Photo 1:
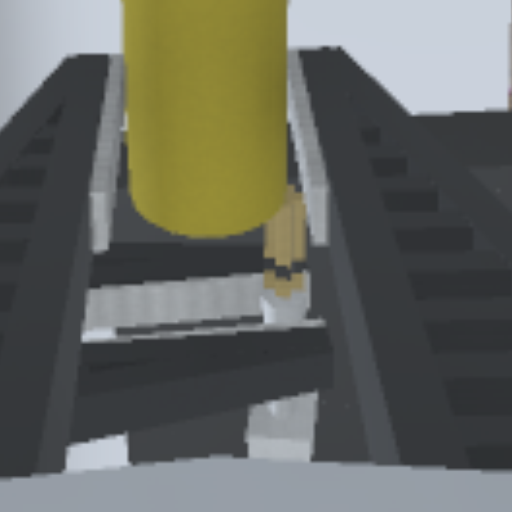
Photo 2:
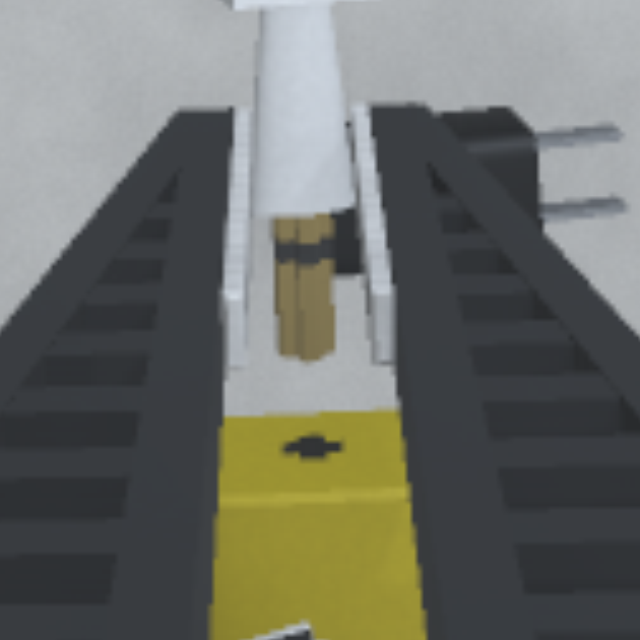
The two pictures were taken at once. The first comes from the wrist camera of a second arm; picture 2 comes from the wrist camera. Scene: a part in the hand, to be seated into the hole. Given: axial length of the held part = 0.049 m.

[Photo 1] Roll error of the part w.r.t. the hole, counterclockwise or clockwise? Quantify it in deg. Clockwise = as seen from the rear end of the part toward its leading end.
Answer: 11 degrees counterclockwise

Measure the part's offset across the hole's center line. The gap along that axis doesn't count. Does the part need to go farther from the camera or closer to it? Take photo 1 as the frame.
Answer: Closer to the camera, by 0.9 mm.

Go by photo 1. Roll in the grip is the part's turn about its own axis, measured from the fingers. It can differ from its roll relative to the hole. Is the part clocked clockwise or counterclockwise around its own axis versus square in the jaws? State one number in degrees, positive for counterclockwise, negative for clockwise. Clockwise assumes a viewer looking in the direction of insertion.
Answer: 15

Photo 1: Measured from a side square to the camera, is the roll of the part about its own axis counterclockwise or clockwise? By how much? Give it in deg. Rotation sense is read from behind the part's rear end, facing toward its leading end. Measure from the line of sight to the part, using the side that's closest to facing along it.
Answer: Hard to tell from this view: probably between 2 degrees clockwise and 39 degrees counterclockwise. I'd look again from closer, or from another side.

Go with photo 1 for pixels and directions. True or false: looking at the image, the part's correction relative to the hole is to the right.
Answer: False
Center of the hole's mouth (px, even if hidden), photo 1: (211, 165)
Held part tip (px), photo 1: (285, 195)
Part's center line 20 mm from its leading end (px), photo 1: (284, 357)
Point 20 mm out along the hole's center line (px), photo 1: (213, 330)
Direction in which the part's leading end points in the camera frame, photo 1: [-0.02, -0.90, -0.43]
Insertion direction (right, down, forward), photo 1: [-0.02, -0.90, -0.43]
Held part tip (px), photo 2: (306, 352)
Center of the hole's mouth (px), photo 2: (312, 447)
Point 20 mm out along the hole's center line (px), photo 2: (303, 166)
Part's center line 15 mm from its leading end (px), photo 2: (299, 149)
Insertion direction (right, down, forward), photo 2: [0.04, 0.98, 0.17]
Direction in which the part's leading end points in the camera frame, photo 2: [0.04, 0.98, 0.17]
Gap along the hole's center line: 4.1 mm
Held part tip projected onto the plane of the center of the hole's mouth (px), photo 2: (307, 407)
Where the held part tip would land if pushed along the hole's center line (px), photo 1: (285, 160)

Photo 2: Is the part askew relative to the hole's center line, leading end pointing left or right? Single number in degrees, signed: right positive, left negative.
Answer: 0
